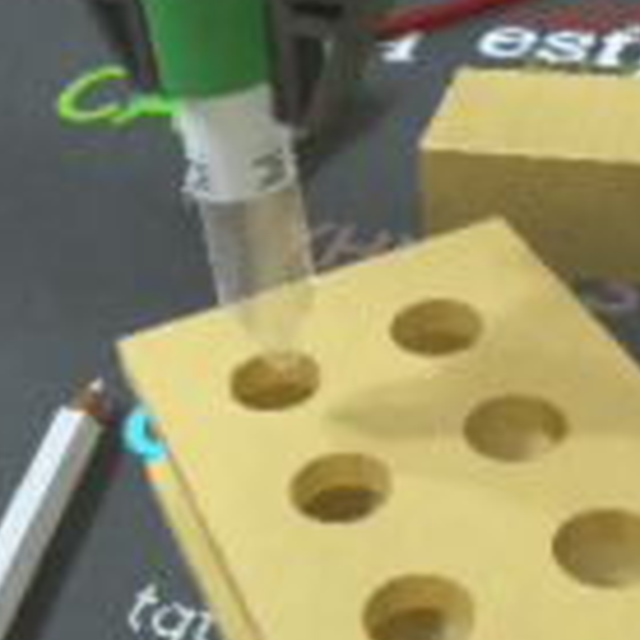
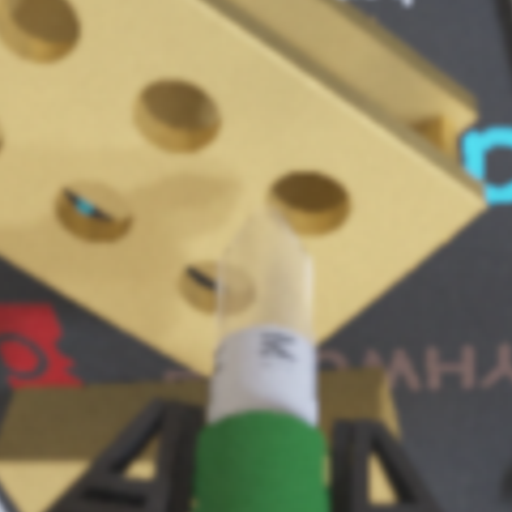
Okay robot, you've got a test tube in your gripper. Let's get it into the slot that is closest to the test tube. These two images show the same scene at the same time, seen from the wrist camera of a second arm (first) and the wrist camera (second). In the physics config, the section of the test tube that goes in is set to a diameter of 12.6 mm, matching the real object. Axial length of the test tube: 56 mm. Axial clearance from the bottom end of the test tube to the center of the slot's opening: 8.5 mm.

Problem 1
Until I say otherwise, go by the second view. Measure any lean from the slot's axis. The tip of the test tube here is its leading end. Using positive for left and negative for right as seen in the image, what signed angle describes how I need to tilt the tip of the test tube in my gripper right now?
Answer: -6°
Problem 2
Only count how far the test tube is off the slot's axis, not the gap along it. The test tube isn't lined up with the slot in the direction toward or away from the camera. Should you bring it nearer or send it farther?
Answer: Farther
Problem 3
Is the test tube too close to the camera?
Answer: Yes.
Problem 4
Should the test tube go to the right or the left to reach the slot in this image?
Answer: The right
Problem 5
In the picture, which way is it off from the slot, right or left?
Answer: left
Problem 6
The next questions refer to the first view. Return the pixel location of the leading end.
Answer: (282, 364)
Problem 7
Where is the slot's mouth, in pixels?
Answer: (275, 380)
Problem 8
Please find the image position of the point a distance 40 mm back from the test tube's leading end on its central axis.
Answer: (226, 79)
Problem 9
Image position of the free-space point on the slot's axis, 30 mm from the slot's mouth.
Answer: (248, 197)
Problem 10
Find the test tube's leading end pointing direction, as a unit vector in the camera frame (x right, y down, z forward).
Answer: [0.20, 0.75, 0.63]
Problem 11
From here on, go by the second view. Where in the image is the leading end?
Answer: (266, 211)
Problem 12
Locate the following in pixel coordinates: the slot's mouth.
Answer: (308, 204)
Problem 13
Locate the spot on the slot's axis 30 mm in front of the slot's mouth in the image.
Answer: (290, 346)
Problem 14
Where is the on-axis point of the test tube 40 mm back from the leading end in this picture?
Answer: (261, 439)
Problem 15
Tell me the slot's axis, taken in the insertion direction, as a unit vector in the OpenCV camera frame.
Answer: [0.12, -0.56, 0.82]
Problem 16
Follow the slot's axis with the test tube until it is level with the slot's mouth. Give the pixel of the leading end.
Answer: (272, 176)
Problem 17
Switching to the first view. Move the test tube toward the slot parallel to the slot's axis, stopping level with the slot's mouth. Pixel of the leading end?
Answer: (289, 412)
